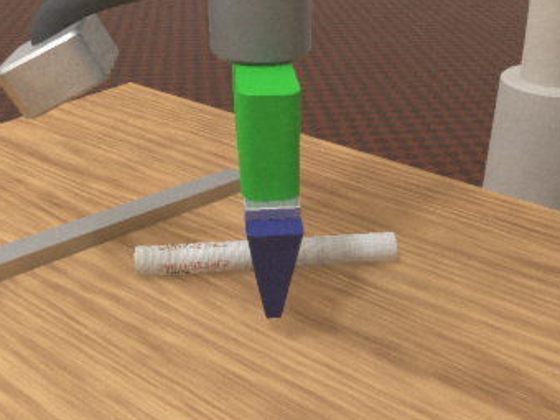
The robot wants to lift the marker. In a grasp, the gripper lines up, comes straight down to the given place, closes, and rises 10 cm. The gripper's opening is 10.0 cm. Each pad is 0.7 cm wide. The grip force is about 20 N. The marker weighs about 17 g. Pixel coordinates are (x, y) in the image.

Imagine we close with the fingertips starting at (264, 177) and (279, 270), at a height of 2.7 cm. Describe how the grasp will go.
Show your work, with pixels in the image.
Way in: clear.
Between the pads: nothing. They close 1.1 cm short of it.
Answer: The fingers miss it, and close on air.
